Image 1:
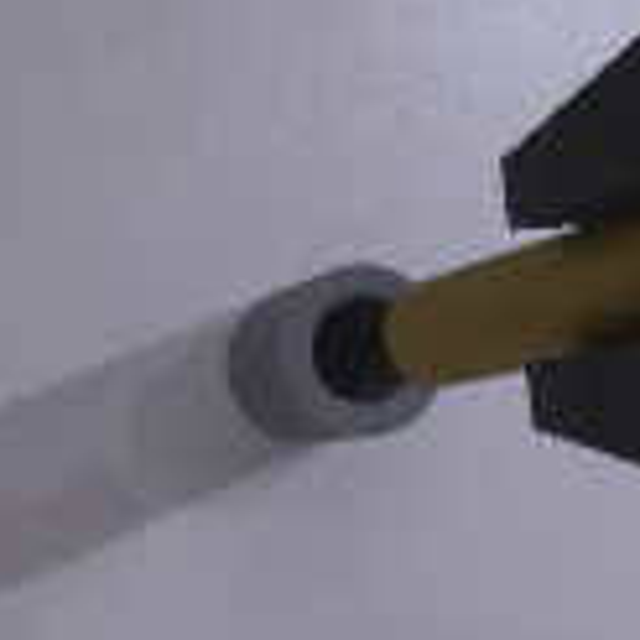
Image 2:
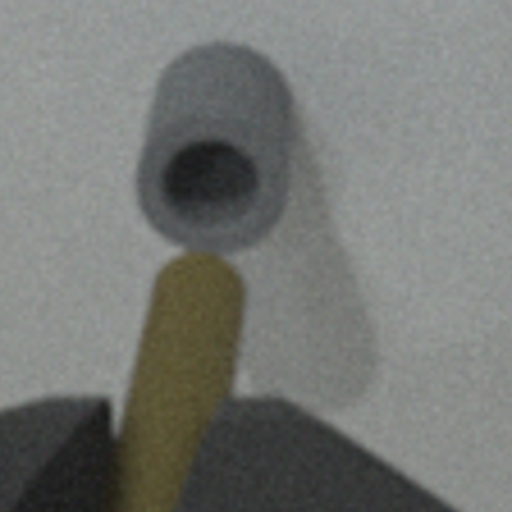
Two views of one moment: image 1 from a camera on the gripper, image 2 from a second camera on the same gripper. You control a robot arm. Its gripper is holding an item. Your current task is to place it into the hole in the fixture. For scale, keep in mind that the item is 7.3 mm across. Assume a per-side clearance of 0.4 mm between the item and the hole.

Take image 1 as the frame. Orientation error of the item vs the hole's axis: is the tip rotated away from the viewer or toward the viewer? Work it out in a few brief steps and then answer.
If it were straight, the item would be seen about 20° from end-on
It's seen about 23° from end-on
Its rear end leans 23 - 20 = 3° away from the viewer, so its tip points toward the viewer
So: toward
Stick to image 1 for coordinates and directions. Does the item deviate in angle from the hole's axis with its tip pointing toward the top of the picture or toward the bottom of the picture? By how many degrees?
0°
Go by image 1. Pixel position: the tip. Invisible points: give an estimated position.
(434, 333)
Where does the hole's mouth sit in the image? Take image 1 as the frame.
(364, 350)
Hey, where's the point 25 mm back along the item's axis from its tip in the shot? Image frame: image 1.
(601, 288)
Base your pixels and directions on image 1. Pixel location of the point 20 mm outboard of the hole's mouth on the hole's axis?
(453, 328)
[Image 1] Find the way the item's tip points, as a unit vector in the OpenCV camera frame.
[-0.34, 0.09, 0.94]
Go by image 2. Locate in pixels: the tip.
(199, 292)
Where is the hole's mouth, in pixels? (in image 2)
(211, 186)
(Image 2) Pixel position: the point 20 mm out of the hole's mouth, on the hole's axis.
(196, 298)
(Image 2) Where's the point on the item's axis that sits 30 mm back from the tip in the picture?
(161, 498)
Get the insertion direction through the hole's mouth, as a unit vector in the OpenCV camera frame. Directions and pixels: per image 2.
[0.02, -0.43, 0.90]
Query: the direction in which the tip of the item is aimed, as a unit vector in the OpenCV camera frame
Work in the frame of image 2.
[0.03, -0.39, 0.92]
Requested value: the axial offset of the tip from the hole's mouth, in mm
17.9 mm
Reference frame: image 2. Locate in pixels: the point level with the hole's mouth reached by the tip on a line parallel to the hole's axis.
(213, 193)
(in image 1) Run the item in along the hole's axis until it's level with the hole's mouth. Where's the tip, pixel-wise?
(356, 352)
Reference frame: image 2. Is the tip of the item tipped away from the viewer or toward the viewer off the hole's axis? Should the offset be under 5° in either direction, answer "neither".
neither
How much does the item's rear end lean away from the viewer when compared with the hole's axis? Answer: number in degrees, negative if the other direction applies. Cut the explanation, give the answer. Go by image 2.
-3
